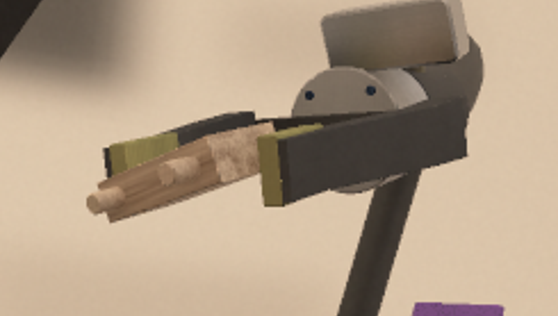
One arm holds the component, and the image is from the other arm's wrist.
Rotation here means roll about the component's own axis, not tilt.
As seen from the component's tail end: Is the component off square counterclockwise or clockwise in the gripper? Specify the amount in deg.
Clockwise, 16°
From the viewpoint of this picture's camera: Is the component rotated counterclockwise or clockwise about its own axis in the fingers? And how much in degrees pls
Counterclockwise, 16°
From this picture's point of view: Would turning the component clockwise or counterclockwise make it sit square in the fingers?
Clockwise
